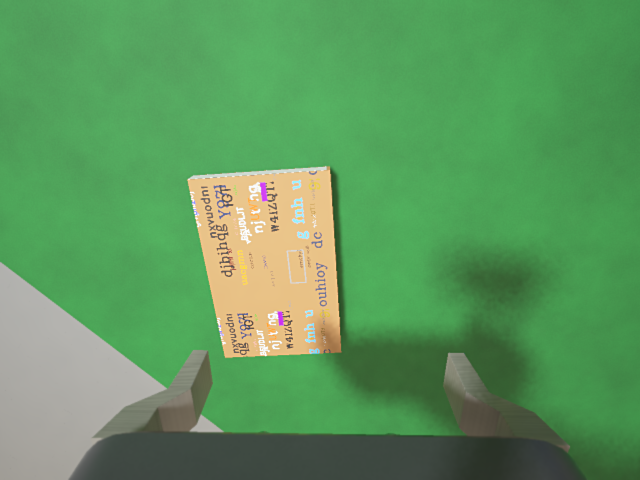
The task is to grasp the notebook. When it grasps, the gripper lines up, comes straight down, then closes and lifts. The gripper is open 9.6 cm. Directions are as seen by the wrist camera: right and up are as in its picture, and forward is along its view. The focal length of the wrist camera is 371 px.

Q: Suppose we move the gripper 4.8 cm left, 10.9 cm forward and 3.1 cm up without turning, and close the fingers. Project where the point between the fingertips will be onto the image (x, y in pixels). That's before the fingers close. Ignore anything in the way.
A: (255, 269)

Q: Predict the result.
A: A finger hits the notebook on the way in.

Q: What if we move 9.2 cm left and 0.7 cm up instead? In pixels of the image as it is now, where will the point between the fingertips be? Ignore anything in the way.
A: (102, 352)

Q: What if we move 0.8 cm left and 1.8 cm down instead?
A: (307, 413)

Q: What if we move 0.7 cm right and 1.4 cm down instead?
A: (344, 402)

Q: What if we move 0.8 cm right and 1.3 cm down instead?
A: (346, 399)

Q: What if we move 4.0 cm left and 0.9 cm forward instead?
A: (235, 361)

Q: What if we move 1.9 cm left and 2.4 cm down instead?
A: (280, 428)

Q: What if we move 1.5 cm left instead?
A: (291, 368)
